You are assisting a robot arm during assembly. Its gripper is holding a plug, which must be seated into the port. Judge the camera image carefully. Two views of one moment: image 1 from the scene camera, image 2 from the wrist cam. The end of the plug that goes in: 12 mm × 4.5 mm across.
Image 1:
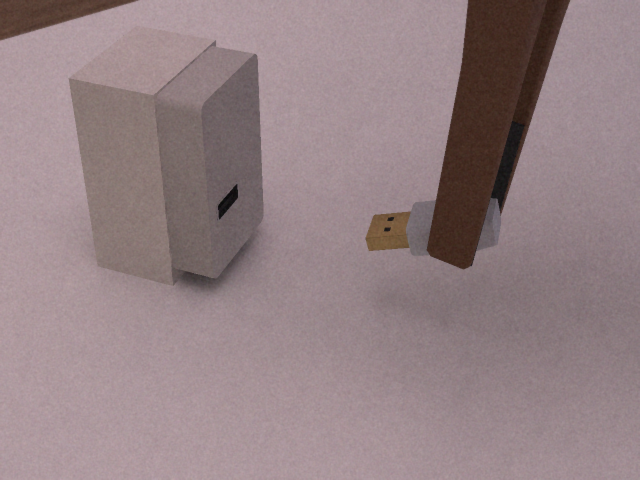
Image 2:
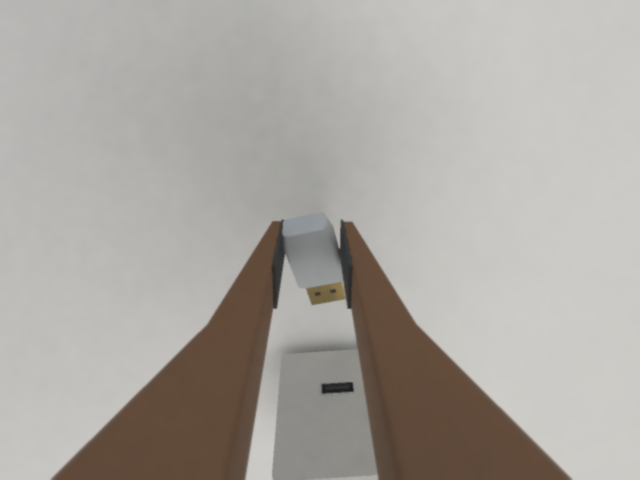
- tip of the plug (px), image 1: (370, 232)
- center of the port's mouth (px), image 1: (228, 201)
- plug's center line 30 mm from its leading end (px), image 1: (478, 223)
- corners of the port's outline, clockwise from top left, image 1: (237, 182), (238, 197), (218, 220), (217, 205)
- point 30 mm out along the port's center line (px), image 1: (324, 223)
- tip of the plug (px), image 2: (328, 297)
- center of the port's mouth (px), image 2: (337, 387)
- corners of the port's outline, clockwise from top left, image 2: (321, 383), (352, 381), (354, 391), (321, 394)
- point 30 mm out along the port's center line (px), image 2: (333, 328)
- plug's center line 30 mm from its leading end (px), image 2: (308, 236)
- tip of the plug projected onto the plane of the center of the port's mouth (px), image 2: (334, 387)
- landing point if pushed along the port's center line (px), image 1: (229, 200)
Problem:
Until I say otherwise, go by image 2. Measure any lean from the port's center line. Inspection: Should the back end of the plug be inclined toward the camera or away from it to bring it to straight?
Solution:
The back end should be inclined 15° away from the camera.
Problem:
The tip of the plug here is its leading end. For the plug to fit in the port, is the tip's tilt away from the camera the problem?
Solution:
Yes
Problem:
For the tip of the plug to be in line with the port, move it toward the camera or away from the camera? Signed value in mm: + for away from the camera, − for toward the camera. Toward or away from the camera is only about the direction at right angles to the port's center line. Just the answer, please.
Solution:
-0.2
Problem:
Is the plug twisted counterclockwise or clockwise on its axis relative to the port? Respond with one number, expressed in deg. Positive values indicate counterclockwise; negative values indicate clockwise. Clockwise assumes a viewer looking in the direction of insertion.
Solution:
0
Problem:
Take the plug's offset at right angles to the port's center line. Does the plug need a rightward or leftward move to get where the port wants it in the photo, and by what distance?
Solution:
Rightward, 1.0 mm
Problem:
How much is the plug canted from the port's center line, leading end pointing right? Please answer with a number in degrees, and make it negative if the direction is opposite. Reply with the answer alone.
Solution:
9
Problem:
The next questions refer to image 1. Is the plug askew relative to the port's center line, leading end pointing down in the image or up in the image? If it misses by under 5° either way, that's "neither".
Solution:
down
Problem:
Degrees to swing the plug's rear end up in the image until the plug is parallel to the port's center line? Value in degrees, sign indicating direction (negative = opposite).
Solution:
-17
